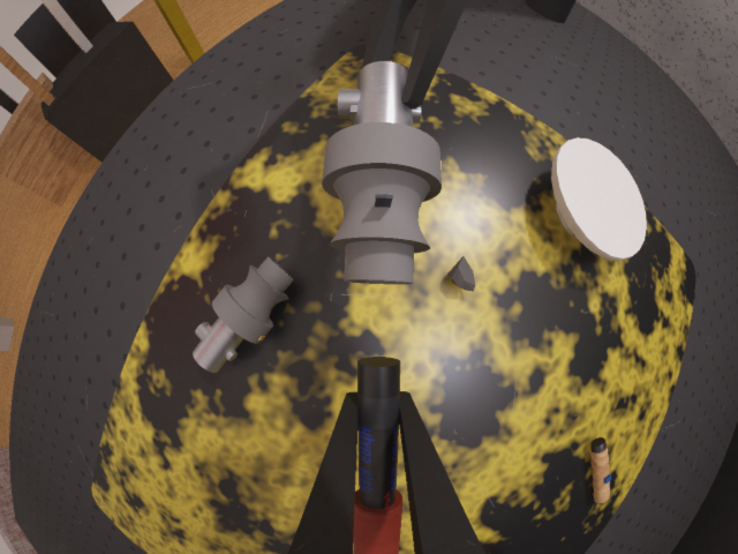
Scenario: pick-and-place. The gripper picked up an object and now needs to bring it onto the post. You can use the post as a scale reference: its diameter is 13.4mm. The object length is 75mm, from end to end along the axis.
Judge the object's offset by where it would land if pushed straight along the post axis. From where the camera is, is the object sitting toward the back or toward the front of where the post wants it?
front
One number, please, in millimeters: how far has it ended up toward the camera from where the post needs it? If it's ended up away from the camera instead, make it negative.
+4.1 mm
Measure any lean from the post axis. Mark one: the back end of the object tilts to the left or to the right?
right
